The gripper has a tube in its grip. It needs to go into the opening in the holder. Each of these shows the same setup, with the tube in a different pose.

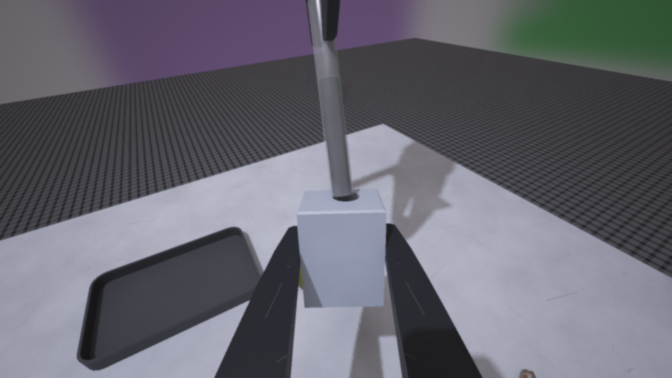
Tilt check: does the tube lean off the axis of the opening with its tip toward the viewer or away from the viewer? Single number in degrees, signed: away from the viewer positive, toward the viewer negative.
-15
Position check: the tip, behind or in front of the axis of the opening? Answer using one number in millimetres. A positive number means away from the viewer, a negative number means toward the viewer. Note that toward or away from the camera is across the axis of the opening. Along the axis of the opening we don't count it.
-2.5
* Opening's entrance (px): [346, 196]

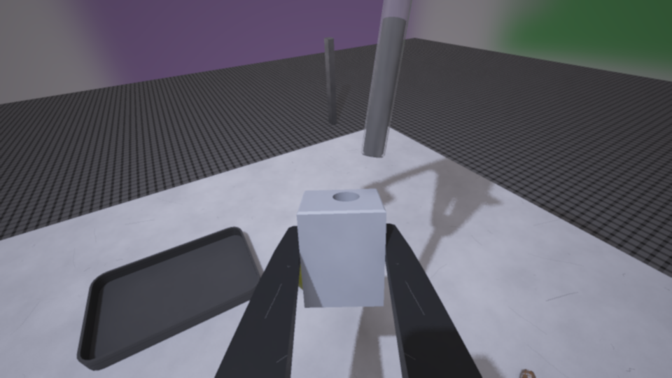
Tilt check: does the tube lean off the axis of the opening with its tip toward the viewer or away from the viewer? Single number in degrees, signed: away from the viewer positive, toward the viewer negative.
-4
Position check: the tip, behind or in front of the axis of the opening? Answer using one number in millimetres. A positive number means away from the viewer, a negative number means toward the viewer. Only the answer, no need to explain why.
-3.1
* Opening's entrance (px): [346, 196]

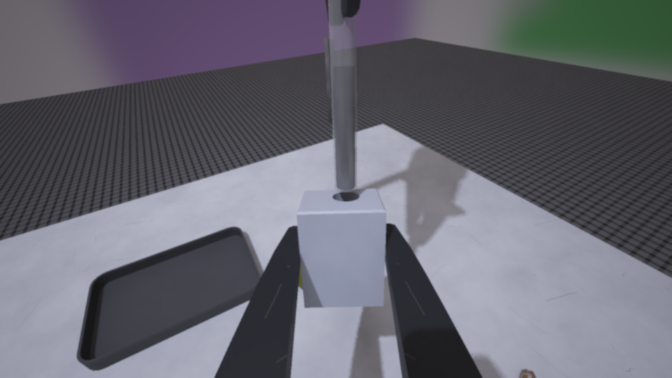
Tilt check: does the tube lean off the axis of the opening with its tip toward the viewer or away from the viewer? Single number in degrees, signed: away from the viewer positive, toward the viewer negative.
0
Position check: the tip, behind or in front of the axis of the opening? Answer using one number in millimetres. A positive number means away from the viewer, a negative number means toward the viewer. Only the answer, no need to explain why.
0.0
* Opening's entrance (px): [346, 196]

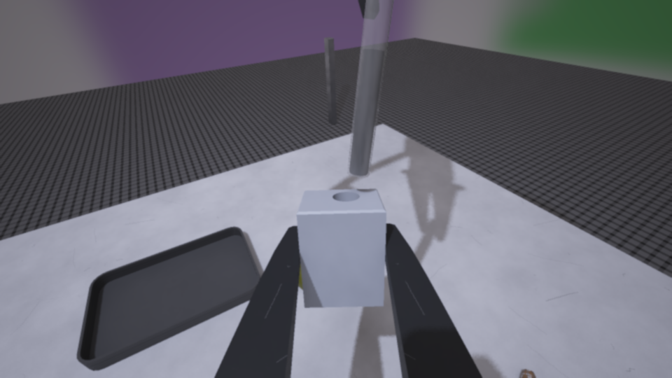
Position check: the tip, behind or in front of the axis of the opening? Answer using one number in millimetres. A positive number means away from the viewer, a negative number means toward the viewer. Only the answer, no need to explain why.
2.2
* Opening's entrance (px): [346, 196]

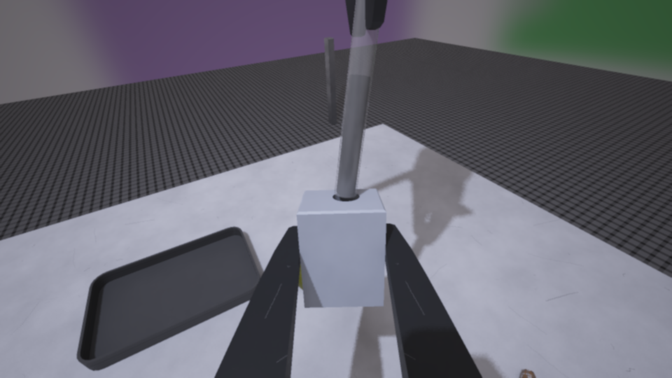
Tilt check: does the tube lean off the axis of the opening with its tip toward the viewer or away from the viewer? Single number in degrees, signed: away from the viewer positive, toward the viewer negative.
-3
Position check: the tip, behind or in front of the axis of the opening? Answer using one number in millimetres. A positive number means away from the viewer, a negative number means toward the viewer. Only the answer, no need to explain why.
-0.2
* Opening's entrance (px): [346, 196]

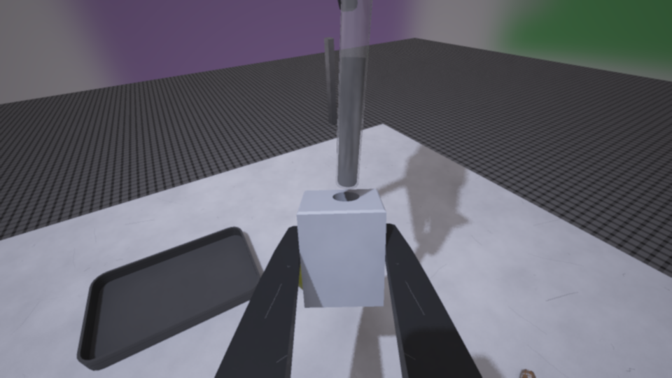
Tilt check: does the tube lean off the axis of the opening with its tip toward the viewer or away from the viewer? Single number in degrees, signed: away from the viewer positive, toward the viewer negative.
9
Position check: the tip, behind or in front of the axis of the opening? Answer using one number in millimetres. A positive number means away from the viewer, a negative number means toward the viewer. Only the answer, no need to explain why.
-2.5
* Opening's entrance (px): [346, 196]

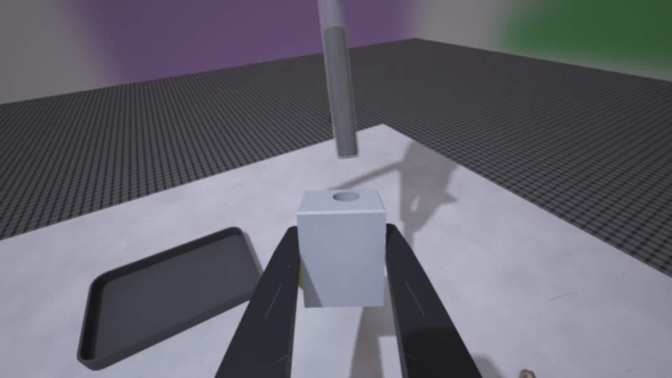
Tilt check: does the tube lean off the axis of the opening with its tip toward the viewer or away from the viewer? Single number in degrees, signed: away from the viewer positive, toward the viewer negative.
-10
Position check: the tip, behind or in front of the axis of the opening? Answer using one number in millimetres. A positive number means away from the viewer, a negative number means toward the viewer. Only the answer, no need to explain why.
-1.8
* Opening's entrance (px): [346, 196]

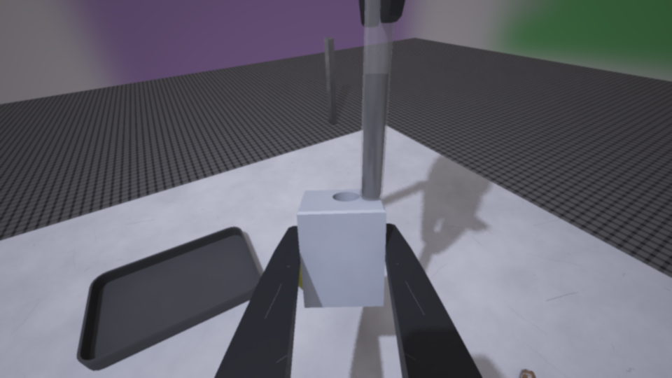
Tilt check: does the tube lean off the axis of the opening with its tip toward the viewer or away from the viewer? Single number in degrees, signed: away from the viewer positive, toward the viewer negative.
6
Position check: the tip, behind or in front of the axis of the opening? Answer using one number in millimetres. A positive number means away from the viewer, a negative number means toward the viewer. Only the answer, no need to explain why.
-1.3
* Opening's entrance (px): [346, 196]
